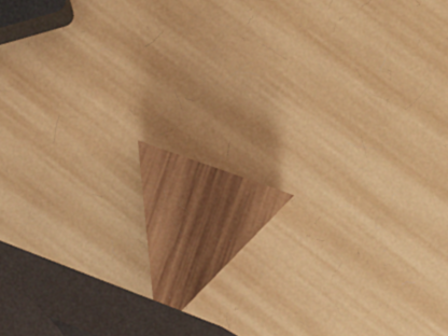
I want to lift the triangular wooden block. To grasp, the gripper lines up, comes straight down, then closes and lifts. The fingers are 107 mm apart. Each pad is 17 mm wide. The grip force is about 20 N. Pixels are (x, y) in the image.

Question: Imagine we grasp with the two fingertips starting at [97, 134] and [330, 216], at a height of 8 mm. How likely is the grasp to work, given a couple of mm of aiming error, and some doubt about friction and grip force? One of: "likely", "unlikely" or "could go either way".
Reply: likely
